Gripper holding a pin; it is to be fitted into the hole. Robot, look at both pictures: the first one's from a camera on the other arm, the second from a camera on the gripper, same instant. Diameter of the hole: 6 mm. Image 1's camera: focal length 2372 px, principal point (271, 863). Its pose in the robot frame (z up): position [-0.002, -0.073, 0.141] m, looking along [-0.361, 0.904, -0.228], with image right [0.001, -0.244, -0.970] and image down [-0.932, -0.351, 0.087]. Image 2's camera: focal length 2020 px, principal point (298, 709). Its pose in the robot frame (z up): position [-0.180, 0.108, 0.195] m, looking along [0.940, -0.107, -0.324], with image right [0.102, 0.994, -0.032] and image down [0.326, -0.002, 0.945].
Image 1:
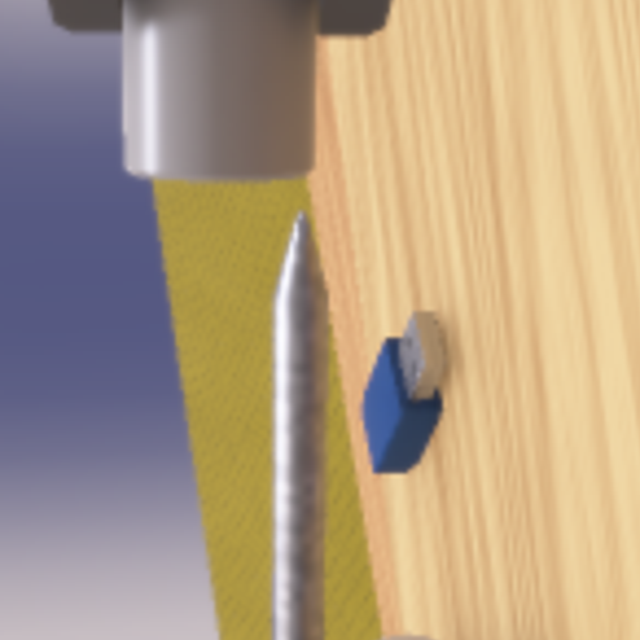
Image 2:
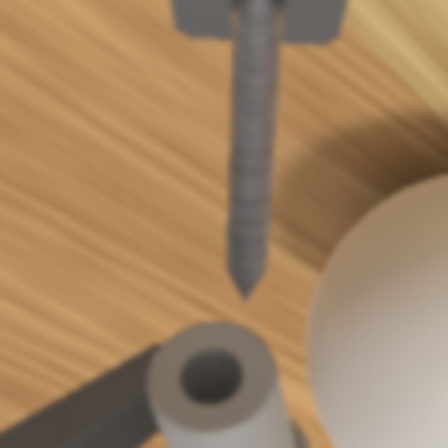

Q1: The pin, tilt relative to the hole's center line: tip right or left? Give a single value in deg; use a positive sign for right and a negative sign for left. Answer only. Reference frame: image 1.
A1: 0
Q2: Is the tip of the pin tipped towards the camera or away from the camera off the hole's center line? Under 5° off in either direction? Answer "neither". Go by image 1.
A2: Towards
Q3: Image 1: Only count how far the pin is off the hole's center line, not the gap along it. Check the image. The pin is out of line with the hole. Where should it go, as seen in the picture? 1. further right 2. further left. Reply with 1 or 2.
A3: 2
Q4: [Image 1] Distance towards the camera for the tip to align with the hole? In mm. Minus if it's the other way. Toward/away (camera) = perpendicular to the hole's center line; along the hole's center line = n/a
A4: 4.6
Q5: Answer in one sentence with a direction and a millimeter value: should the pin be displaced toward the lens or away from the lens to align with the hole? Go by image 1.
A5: It should be displaced 4.6 mm toward the lens.
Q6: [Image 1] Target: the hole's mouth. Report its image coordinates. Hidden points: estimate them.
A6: (219, 173)
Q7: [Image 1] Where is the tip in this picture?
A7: (302, 212)
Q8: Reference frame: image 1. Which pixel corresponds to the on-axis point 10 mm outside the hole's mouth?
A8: (219, 332)
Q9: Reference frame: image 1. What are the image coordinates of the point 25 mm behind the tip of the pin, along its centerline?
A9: (298, 564)
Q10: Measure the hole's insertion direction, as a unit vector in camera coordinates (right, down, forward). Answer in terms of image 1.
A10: [0.01, -0.93, -0.36]
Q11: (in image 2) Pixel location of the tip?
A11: (245, 299)
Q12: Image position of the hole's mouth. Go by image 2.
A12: (211, 376)
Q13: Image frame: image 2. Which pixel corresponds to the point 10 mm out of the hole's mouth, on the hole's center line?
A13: (195, 322)
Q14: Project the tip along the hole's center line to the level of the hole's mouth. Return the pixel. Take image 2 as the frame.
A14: (248, 314)
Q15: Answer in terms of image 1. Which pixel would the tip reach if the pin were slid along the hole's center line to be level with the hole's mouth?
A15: (303, 168)
